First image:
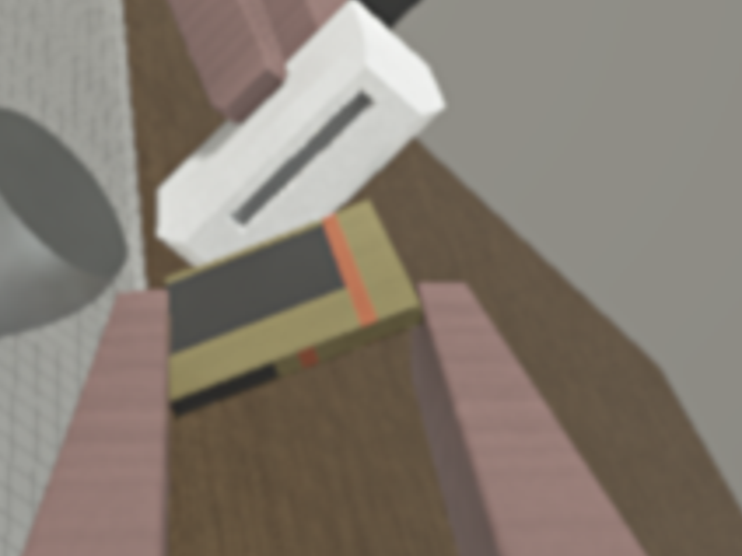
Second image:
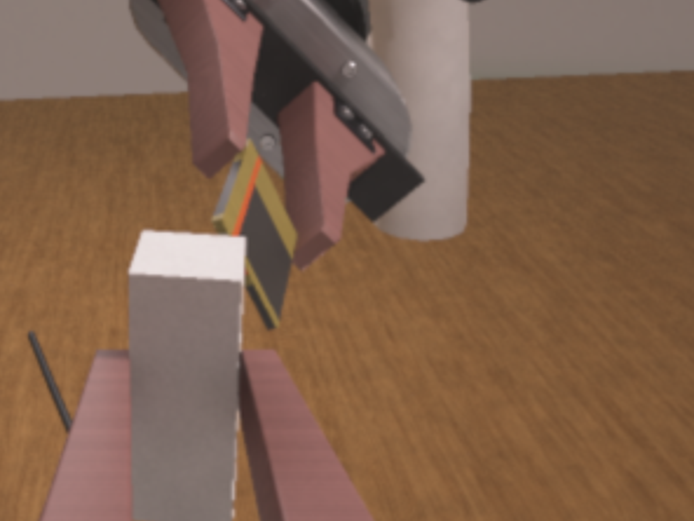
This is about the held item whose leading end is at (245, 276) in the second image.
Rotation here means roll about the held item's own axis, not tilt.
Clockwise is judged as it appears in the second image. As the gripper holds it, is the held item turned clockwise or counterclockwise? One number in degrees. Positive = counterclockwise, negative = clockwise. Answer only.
-20

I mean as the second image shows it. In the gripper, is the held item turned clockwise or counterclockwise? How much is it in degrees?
20 deg clockwise
